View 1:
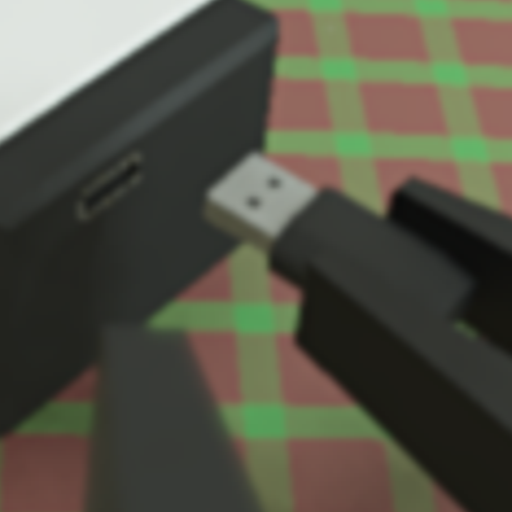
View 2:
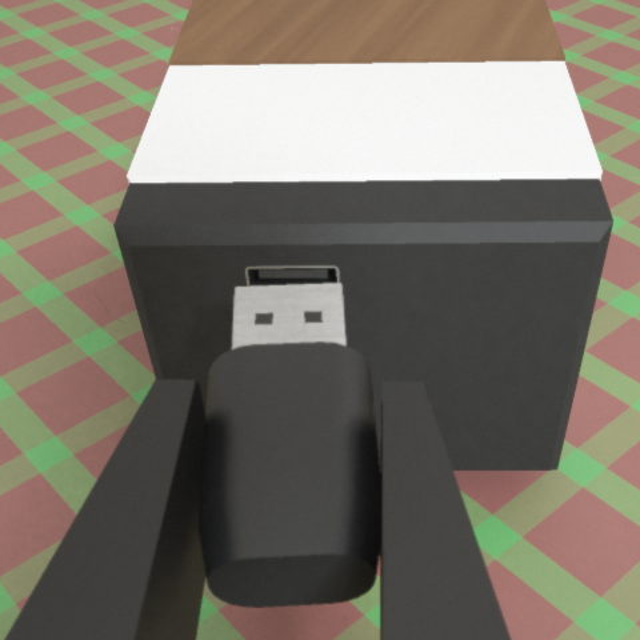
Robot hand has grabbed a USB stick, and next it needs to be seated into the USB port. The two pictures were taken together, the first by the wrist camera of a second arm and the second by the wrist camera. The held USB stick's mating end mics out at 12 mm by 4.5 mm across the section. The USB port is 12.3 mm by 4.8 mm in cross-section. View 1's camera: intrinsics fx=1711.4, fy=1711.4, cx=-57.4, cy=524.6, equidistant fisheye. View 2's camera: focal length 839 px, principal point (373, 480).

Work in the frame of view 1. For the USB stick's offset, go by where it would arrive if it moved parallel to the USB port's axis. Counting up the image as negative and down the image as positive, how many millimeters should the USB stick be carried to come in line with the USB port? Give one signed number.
+9.3 mm
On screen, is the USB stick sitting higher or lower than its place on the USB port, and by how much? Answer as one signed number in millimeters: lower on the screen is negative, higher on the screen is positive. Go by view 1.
+9.3 mm
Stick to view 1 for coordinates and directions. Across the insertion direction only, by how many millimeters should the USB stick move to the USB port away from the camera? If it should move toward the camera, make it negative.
+7.6 mm
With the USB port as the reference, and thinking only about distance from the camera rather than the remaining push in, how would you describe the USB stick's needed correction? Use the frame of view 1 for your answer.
Further from the camera
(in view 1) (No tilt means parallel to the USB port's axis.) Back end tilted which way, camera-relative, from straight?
Away from the camera.
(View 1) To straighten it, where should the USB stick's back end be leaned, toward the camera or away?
It should be leaned toward the camera.
